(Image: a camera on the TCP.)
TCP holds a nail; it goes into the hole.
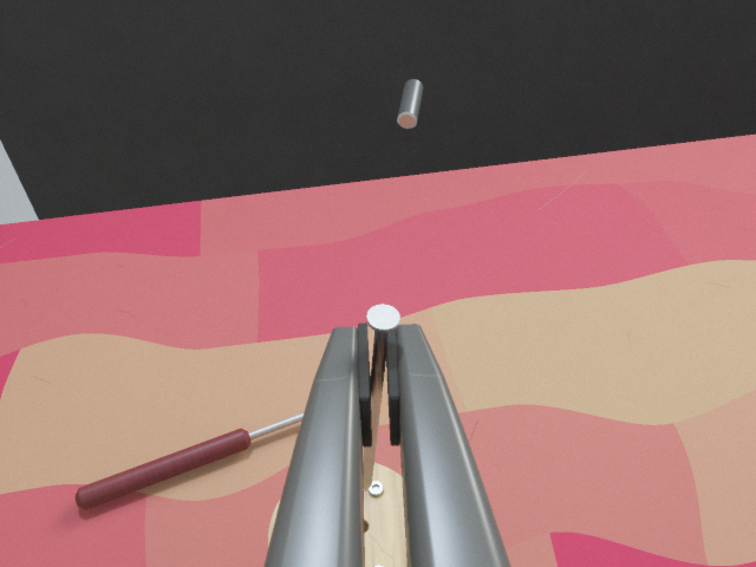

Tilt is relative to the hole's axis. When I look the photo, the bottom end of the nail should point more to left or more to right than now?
right
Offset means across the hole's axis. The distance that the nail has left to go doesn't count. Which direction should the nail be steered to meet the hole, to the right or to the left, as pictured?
It should be steered to the left.
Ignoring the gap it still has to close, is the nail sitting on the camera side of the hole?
Yes
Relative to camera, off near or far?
Near
